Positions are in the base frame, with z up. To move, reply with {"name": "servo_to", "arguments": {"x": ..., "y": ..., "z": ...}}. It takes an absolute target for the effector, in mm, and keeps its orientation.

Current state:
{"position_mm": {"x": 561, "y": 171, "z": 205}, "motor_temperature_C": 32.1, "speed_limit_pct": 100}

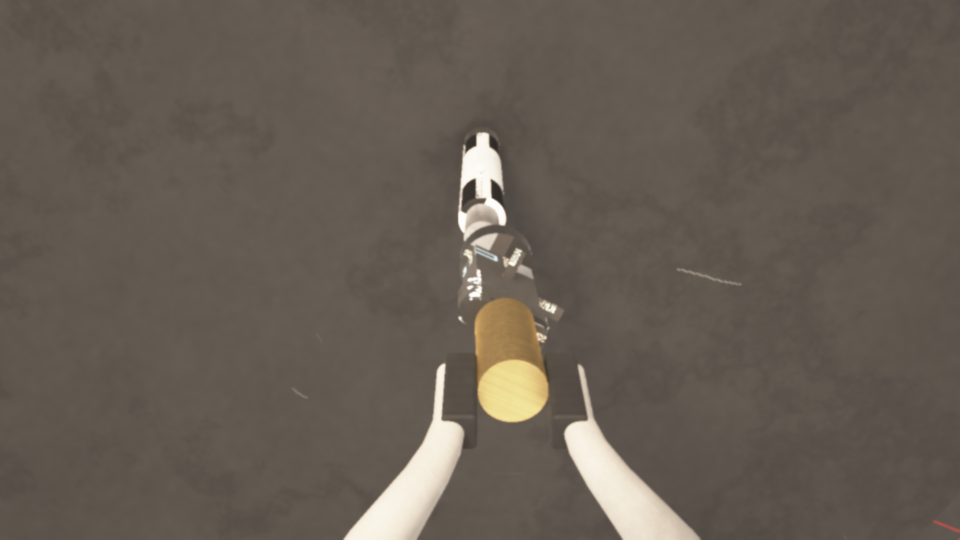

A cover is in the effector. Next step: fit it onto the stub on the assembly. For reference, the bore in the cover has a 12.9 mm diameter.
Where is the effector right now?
{"x": 561, "y": 171, "z": 205}
